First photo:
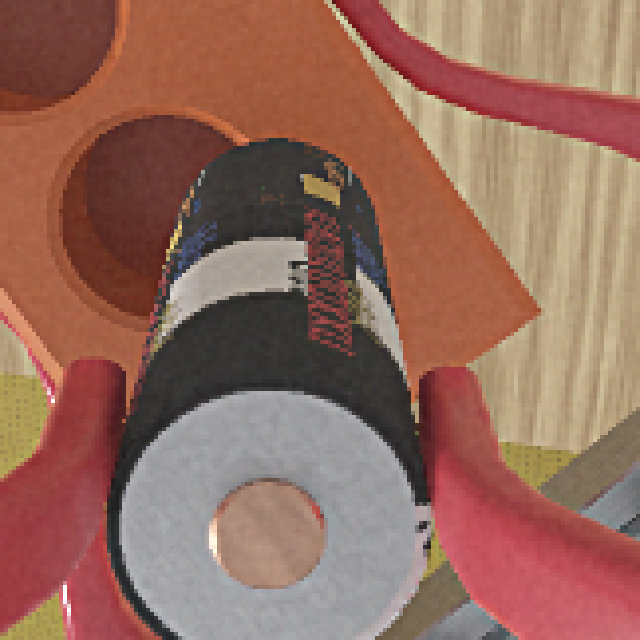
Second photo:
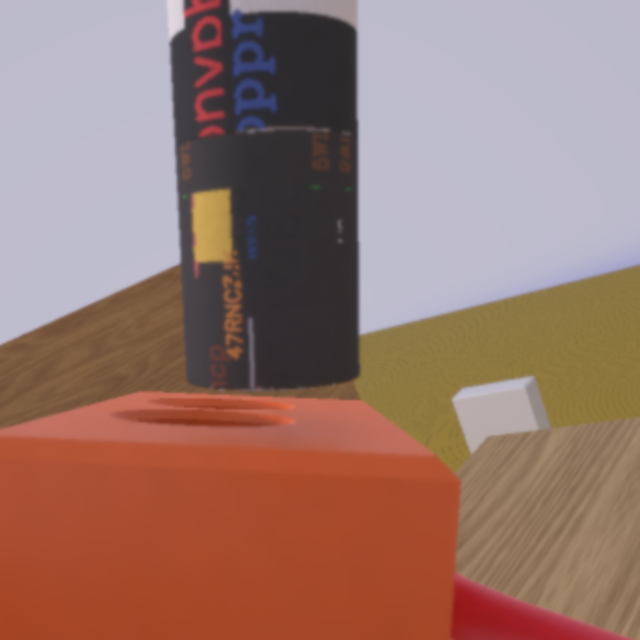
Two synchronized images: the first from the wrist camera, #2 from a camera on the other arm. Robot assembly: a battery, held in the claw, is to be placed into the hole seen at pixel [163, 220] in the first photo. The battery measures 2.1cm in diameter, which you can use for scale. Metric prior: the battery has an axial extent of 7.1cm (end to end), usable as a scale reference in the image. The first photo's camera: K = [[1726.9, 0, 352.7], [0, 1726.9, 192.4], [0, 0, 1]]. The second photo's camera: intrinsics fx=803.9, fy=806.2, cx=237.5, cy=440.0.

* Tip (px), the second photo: [272, 379]
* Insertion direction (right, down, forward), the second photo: [-0.04, 0.99, 0.11]
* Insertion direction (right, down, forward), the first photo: [-0.04, -0.13, 0.99]
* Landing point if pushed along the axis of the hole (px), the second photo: [271, 425]
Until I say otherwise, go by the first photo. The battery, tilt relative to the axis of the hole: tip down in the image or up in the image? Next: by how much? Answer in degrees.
Up, 6°
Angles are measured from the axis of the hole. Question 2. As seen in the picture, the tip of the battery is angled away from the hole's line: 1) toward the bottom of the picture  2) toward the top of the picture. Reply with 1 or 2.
2
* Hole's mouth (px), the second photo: [202, 417]
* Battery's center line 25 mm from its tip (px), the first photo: [275, 312]
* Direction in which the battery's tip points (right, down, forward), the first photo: [-0.04, -0.24, 0.97]
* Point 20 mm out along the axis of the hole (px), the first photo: [149, 251]
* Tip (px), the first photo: [277, 237]
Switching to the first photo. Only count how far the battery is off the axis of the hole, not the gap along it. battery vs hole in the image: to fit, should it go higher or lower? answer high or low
high
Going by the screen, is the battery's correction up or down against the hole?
The correction is up on the screen.
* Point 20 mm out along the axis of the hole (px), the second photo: [207, 263]
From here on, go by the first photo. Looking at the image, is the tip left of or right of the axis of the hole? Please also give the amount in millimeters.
Right, 12 mm
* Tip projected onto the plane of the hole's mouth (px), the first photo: [277, 229]
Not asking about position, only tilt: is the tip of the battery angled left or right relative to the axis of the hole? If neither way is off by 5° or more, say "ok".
ok
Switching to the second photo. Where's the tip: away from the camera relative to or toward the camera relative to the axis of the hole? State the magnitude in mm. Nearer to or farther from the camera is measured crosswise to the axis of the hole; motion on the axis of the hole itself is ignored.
Toward, 8 mm
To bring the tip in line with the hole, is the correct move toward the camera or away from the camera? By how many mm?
Away, 8 mm
